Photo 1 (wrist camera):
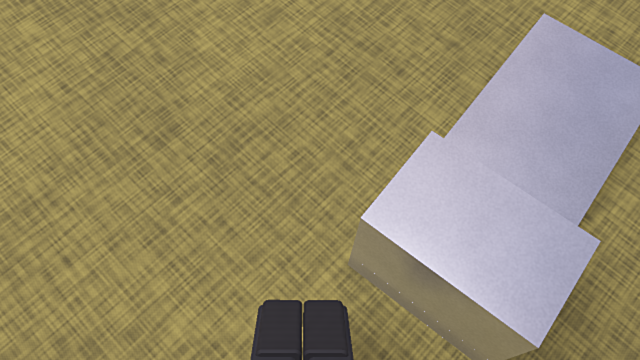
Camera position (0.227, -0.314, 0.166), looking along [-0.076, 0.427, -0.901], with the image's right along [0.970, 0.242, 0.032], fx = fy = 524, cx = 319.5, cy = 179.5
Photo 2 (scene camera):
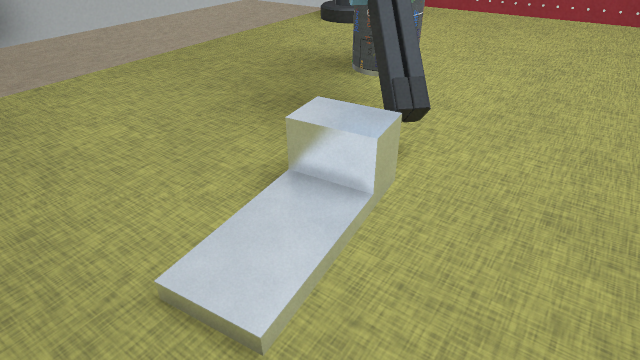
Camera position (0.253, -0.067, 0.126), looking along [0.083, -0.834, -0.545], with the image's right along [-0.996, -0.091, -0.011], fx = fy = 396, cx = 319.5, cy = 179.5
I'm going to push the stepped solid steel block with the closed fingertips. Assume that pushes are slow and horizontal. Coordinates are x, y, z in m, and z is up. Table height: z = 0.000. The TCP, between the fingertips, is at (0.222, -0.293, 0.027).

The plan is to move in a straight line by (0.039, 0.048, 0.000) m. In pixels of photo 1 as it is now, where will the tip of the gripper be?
(476, 206)

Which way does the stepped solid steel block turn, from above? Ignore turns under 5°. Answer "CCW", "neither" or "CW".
neither
